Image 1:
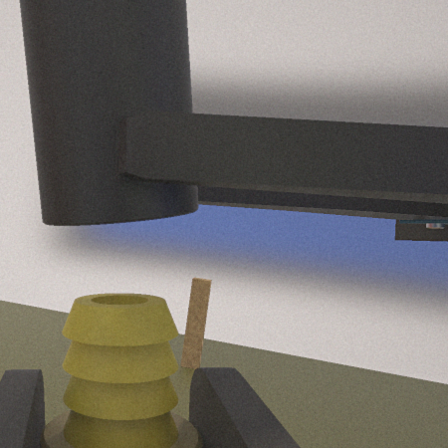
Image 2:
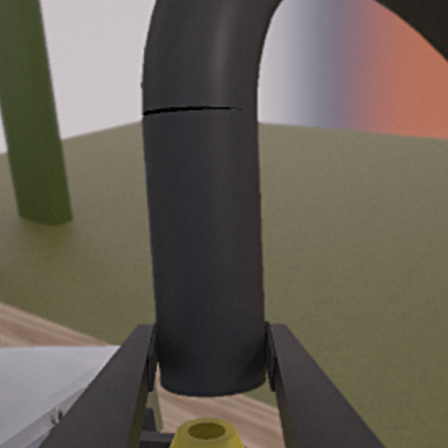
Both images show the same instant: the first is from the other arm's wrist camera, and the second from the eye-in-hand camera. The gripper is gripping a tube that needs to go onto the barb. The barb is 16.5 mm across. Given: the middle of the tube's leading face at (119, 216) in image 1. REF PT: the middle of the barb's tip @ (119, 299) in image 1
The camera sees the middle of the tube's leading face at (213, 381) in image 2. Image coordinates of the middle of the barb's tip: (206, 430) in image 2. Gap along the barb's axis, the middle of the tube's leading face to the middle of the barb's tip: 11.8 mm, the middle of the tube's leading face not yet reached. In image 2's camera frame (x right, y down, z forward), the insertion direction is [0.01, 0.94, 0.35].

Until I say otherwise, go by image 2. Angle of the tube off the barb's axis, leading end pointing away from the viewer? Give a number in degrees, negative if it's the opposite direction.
-6
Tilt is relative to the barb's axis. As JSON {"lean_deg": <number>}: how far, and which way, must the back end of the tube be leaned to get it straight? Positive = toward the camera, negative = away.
{"lean_deg": 6}
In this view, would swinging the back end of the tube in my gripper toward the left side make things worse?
Yes
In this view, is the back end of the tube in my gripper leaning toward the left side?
Yes
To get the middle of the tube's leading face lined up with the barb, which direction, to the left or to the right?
Left
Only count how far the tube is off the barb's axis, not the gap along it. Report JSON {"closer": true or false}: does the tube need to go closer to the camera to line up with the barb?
{"closer": false}
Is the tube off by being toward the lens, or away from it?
Toward the lens, 1 mm.
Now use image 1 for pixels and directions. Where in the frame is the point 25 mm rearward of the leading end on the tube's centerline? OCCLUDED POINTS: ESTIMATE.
(104, 33)
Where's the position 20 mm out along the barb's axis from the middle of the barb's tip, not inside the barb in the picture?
(119, 156)
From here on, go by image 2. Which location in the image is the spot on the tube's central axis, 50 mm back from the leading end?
(200, 131)
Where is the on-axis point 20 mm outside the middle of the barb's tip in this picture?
(205, 343)
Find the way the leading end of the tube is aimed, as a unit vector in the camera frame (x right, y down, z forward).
[0.05, 0.97, 0.25]
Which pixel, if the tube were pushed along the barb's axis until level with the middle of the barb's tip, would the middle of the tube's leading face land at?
(214, 432)
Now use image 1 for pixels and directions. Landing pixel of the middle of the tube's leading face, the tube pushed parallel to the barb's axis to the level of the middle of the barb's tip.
(120, 297)
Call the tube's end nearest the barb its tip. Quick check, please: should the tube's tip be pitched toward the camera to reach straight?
Yes
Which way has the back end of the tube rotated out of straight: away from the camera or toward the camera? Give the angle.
Toward the camera, 5°
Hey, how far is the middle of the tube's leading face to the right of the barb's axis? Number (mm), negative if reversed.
0
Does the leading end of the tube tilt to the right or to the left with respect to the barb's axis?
Right
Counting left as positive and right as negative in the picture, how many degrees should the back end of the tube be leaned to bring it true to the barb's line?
-4°
